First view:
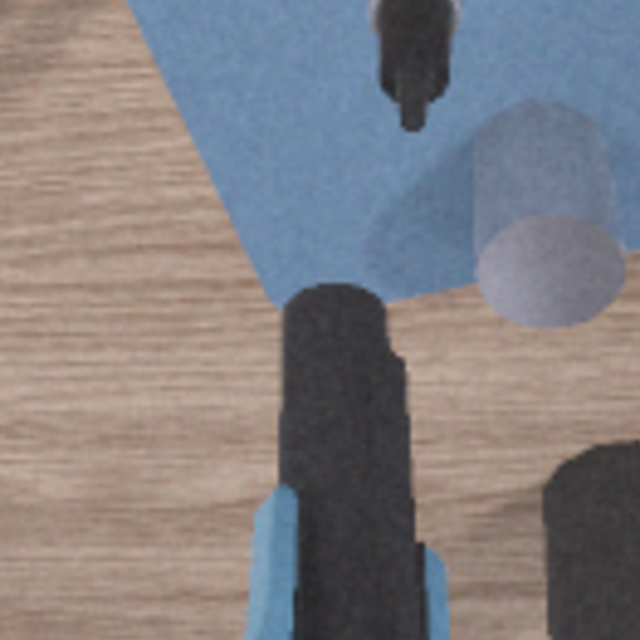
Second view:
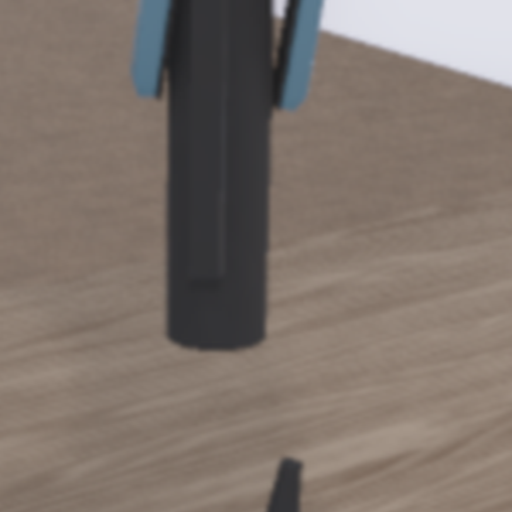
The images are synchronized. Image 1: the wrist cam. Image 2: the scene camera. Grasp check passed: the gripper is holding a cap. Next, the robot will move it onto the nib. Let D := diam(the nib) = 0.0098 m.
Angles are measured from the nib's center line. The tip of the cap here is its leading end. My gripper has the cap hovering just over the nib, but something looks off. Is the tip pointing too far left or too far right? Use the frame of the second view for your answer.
Too far right.
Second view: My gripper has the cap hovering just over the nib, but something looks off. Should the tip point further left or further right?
Further left.
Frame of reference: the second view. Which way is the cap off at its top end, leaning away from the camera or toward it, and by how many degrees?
Away from the camera, 2°
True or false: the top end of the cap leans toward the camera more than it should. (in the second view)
False
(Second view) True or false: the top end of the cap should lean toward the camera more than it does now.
True
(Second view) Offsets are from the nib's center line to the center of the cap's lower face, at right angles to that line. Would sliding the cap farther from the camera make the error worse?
Yes
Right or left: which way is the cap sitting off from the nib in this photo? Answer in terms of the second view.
left
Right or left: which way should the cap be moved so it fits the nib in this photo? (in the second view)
right
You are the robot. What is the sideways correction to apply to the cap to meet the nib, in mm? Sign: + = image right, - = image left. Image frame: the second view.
+12 mm
